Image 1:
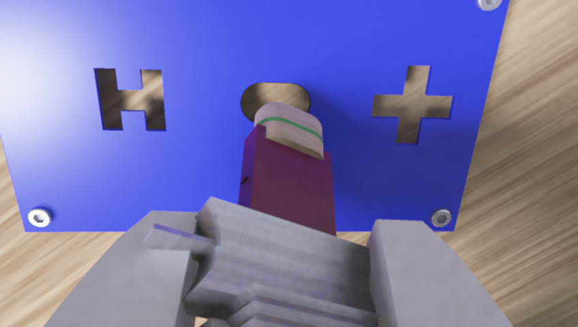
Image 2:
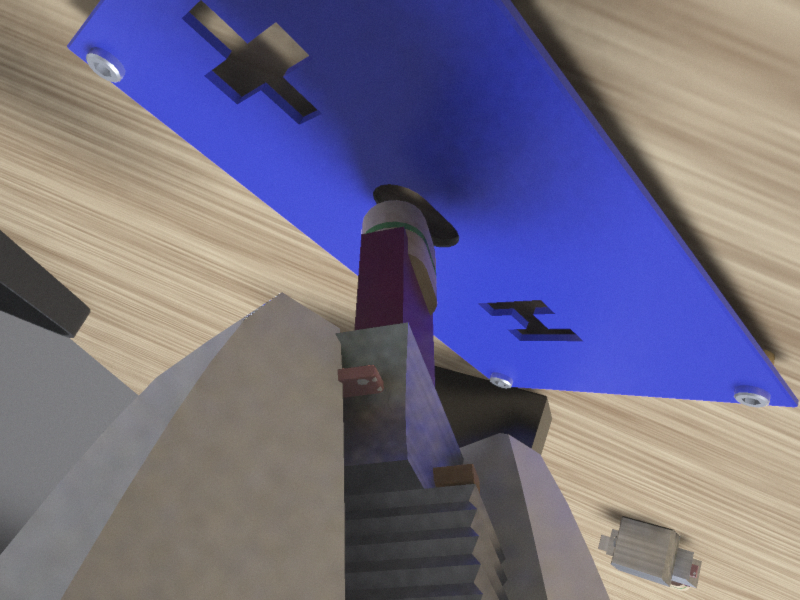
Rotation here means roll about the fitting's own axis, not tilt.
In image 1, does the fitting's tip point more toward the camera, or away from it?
Away

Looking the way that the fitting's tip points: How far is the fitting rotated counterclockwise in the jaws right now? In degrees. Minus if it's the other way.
-27.4

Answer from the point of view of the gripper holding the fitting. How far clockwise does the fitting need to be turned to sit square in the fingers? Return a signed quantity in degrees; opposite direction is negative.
-27.4

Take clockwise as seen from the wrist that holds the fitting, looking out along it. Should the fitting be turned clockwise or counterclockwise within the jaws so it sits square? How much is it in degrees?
27.4° counterclockwise

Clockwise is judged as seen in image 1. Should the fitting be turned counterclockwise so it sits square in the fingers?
Yes
